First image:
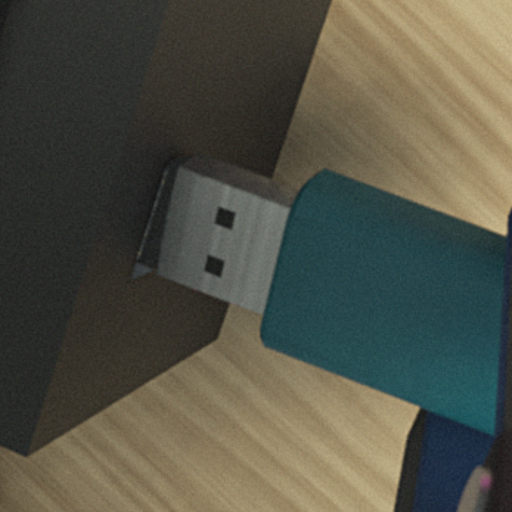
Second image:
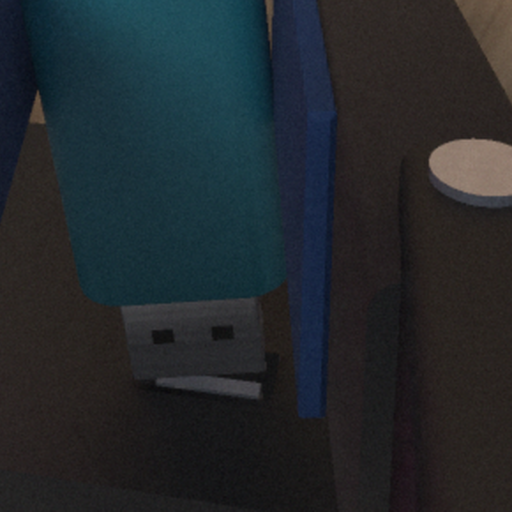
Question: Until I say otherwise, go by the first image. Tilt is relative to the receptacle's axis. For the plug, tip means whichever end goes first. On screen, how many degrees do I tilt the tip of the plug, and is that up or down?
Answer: 2°, up
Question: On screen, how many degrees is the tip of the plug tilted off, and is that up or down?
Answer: 2°, down
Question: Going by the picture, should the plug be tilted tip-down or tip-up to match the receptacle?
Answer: tip-up
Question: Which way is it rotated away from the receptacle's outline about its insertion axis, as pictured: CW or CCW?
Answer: CCW
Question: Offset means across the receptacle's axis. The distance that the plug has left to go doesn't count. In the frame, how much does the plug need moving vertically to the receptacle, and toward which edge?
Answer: 0.9 mm, toward the bottom edge
